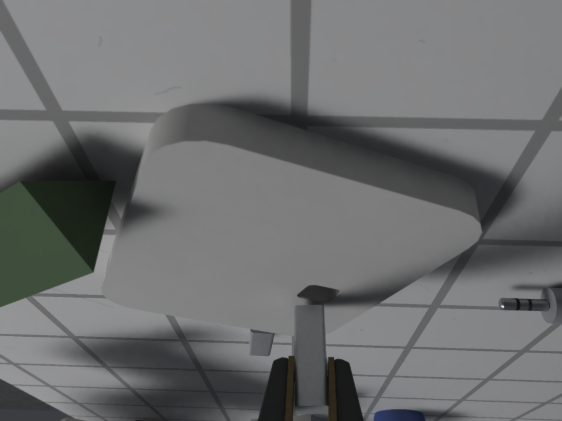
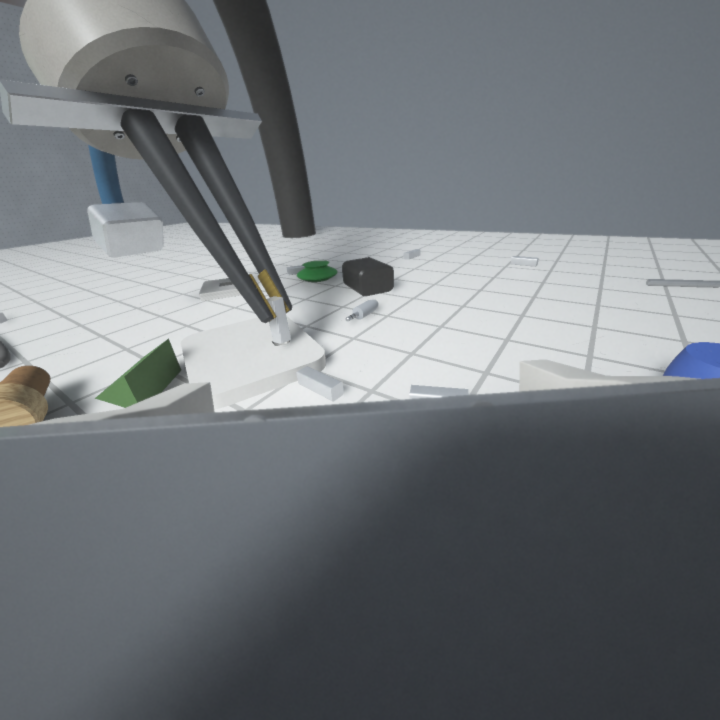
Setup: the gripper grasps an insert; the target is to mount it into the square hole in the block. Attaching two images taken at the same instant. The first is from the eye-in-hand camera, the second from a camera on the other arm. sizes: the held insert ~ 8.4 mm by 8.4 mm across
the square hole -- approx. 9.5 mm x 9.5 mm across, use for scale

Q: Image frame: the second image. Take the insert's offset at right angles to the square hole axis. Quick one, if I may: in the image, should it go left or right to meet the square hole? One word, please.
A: left

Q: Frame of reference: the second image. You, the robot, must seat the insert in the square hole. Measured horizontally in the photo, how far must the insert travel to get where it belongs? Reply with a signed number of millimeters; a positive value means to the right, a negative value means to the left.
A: -1.0 mm

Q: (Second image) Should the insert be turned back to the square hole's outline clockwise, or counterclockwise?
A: clockwise

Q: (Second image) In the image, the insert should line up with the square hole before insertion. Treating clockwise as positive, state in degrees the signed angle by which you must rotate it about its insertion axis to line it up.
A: +25°

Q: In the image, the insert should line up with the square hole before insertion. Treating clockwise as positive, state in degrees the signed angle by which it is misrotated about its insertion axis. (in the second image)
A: -25°

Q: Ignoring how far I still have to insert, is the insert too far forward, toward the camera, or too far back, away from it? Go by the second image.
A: It's too far forward.

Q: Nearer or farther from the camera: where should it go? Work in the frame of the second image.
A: farther

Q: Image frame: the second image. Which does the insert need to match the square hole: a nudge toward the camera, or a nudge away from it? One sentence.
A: It needs a nudge away from the camera.

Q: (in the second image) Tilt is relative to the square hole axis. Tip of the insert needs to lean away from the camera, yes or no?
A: Yes
